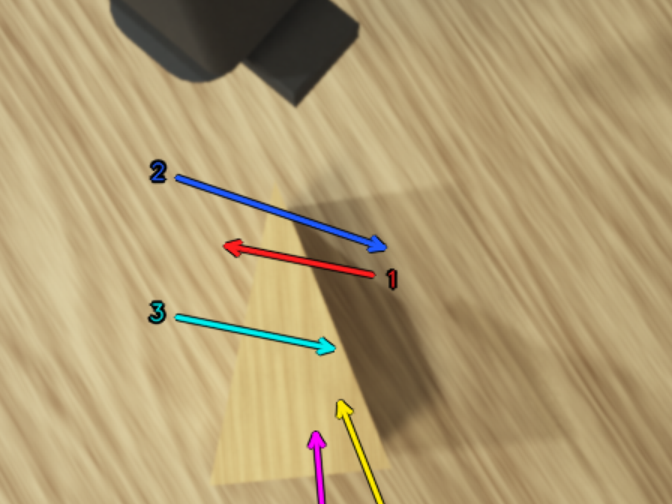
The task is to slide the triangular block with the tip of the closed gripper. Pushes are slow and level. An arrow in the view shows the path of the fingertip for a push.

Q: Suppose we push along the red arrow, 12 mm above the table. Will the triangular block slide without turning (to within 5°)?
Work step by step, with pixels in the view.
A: The push goes from [372, 275] to [227, 245].
In the view, it goes mostly left.
The center of mass is at [295, 372].
The push's line passes above the center of mass.
Pushing left, above the center of mass, turns it counterclockwise.
Answer: No
